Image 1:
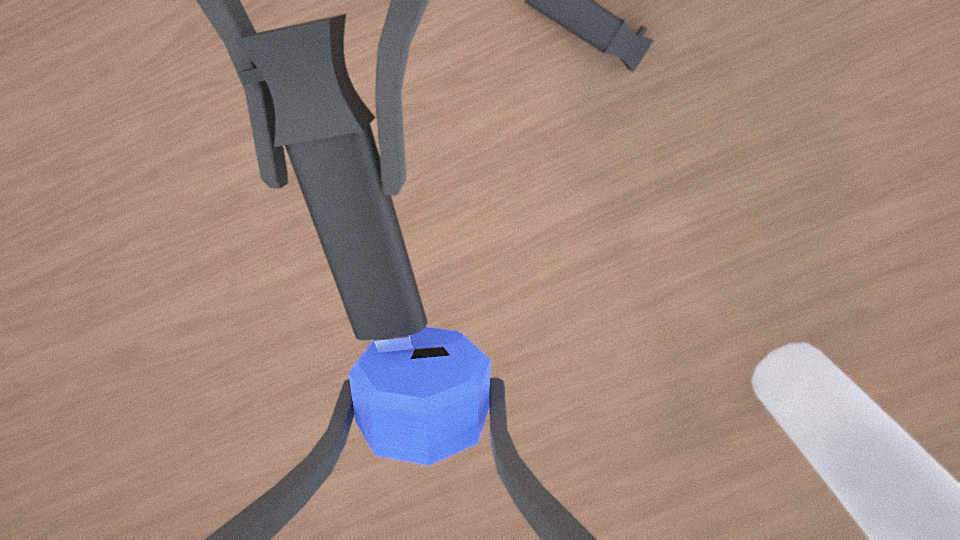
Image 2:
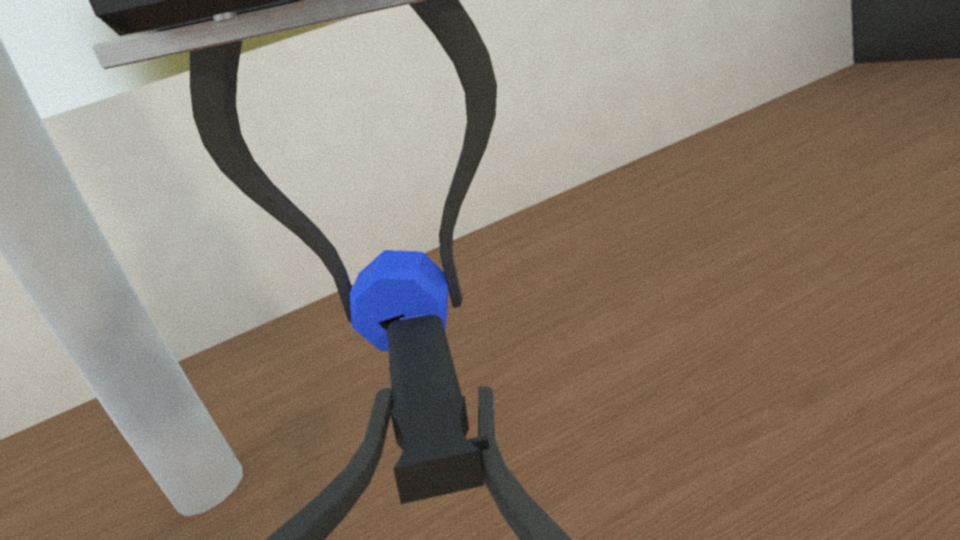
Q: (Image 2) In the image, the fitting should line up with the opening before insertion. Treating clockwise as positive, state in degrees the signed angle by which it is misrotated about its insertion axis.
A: +14°
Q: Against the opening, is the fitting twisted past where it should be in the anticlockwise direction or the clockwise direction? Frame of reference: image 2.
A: clockwise
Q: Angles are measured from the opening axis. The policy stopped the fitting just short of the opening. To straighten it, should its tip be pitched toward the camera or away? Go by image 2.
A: Its tip should be pitched toward the camera.
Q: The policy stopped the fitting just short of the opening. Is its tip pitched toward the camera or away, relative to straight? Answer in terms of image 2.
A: Its tip is pitched away from the camera.
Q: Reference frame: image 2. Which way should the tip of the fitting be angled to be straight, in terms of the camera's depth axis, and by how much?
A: Toward the camera, 6°
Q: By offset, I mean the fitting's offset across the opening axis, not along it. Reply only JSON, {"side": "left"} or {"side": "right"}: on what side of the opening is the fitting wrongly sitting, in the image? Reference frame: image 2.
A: {"side": "right"}
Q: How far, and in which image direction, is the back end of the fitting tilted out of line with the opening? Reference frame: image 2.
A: 9° to the right
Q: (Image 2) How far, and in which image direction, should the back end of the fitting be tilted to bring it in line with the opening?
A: 9° to the left
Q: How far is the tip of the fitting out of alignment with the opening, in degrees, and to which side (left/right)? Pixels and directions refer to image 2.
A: 9 degrees, left
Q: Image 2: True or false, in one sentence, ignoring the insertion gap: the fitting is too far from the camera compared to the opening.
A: False, it is not too far from the camera.
